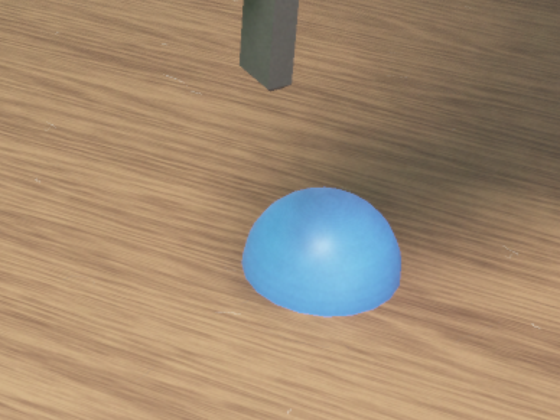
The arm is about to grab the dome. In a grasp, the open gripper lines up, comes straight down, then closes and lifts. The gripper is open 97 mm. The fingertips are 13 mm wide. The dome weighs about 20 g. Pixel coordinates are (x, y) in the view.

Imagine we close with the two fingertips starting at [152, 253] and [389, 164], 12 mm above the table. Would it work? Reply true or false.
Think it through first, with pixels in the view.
Way in: clear.
The fingers overlap it by 9 mm from their tips.
They meet a corner or a slope.
That's too steep for friction to hold.
Answer: false
